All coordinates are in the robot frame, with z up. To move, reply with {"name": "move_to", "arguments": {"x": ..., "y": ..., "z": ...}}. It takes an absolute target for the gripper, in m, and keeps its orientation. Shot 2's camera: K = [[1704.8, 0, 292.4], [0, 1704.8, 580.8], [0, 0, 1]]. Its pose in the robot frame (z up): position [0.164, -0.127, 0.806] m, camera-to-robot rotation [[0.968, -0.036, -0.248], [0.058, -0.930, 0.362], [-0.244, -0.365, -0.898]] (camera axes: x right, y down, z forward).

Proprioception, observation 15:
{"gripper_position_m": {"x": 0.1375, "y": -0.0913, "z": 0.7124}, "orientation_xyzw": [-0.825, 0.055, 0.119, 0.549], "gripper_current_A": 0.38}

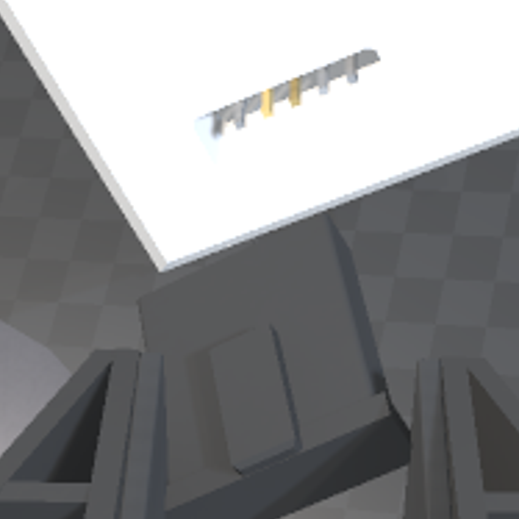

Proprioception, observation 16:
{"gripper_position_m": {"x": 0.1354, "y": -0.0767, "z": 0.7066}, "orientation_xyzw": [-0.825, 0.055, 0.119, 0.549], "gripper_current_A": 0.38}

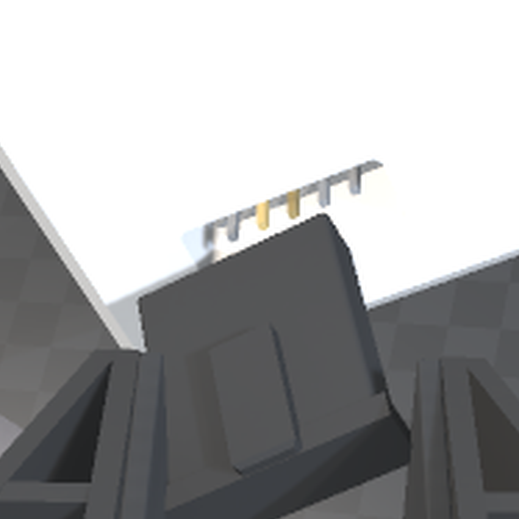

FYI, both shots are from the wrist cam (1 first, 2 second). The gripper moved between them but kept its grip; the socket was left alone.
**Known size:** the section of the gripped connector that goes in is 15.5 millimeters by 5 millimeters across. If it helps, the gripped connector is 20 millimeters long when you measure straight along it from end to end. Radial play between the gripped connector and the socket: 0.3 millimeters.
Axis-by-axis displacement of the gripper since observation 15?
{"x": -0.0021, "y": 0.0146, "z": -0.0058}
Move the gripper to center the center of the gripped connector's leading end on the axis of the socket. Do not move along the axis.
{"name": "move_to", "arguments": {"x": 0.1392, "y": -0.0758, "z": 0.7074}}
